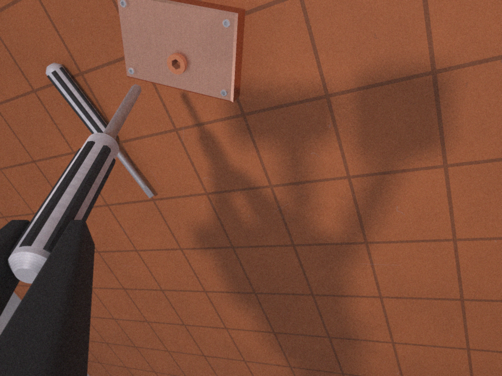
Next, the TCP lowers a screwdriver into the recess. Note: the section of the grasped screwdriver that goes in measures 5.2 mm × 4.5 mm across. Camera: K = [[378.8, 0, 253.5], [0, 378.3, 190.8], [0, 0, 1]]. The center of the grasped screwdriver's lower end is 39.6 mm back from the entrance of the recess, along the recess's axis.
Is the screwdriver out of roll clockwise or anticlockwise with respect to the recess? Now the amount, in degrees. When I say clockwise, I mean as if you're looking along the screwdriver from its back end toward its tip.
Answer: Hard to tell from this view: probably between 23° clockwise and 9° anticlockwise. I'd look again from closer, or from another side.

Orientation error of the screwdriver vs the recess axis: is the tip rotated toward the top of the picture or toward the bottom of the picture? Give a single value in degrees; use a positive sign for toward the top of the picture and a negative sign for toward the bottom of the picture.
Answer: 12

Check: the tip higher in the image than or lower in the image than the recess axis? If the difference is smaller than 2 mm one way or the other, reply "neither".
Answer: neither

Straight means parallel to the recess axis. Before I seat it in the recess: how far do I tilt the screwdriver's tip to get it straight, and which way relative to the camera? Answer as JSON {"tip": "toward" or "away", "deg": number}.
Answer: {"tip": "toward", "deg": 16}

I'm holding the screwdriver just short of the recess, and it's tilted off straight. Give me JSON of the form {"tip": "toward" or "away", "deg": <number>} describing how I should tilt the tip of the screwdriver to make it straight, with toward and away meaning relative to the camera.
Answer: {"tip": "toward", "deg": 16}
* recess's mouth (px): (175, 64)
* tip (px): (136, 88)
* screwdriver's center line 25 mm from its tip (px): (123, 111)
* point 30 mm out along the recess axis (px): (147, 82)
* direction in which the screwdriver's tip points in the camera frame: [0.01, -0.63, 0.78]
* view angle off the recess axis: 36°
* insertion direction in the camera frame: [0.34, -0.56, 0.75]
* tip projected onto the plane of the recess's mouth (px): (175, 64)
